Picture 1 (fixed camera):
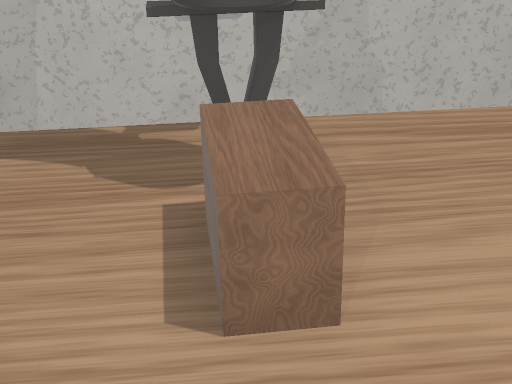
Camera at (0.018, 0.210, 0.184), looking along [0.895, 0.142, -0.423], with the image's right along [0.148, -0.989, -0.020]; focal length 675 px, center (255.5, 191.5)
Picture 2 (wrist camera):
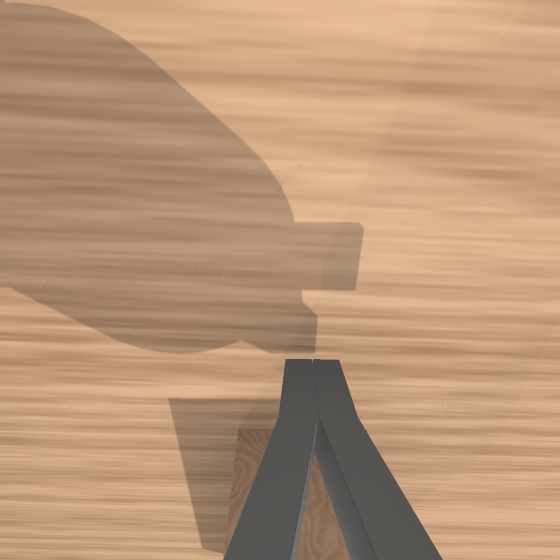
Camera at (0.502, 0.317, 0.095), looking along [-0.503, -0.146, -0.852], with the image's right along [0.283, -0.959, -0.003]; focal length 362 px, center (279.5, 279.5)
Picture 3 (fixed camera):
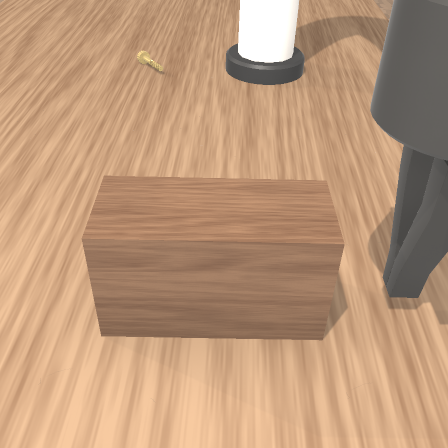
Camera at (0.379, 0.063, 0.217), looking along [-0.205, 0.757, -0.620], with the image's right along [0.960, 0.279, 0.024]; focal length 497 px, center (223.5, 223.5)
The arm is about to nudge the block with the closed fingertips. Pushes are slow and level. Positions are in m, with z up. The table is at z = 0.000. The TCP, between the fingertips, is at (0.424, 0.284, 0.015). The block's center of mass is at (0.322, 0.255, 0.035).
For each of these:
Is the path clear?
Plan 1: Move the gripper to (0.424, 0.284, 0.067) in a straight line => Yes
